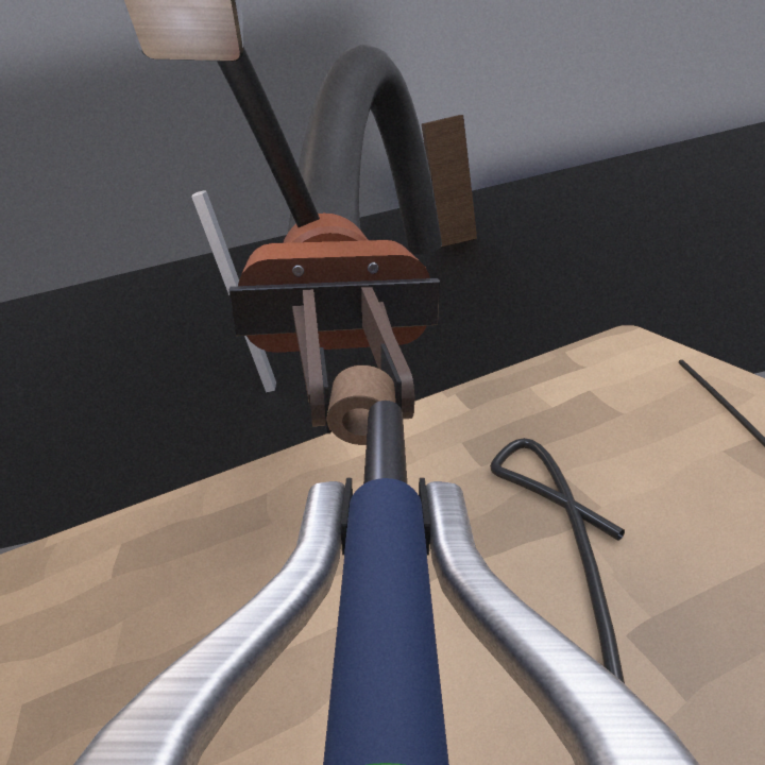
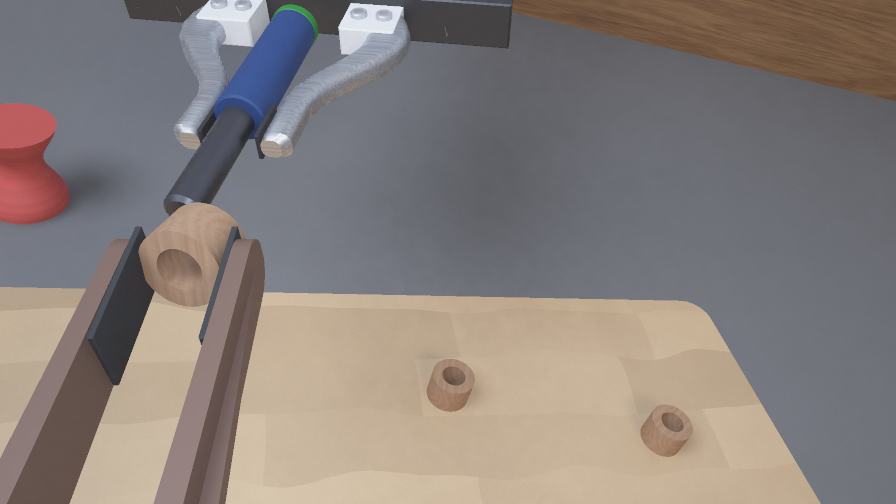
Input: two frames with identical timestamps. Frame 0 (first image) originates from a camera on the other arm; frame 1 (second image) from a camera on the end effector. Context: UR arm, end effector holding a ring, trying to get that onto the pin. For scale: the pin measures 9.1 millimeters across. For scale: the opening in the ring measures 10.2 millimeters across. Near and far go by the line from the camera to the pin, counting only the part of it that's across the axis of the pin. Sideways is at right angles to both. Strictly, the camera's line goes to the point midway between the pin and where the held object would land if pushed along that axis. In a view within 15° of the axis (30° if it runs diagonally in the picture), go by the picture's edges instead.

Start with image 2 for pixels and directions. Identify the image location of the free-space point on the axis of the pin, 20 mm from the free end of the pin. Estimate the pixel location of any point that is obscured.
(141, 277)

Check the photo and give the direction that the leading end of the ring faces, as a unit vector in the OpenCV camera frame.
[0.19, -0.51, 0.84]

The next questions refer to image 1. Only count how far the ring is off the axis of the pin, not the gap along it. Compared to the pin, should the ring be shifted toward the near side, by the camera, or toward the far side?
Toward the near side, 4.6 mm.

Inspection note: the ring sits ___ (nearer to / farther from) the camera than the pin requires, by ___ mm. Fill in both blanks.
Farther from, 4.6 mm

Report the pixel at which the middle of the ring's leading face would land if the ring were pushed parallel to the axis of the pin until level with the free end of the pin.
(360, 427)

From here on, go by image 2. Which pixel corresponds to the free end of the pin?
(181, 213)

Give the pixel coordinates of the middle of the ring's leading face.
(208, 239)

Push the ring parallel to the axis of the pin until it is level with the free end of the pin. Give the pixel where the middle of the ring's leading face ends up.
(213, 230)

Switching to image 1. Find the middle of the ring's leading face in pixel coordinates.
(360, 422)

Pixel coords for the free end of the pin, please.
(385, 413)

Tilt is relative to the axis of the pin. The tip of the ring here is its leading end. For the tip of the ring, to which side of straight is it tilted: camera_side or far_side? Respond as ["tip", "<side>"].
["tip", "far_side"]

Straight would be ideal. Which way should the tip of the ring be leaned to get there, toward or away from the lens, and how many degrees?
Toward the lens, 14°

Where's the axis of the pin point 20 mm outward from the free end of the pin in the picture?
(385, 381)

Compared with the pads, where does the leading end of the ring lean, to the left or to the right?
Left

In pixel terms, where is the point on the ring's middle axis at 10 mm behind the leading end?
(363, 398)

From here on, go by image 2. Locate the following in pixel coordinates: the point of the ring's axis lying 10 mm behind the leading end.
(187, 261)
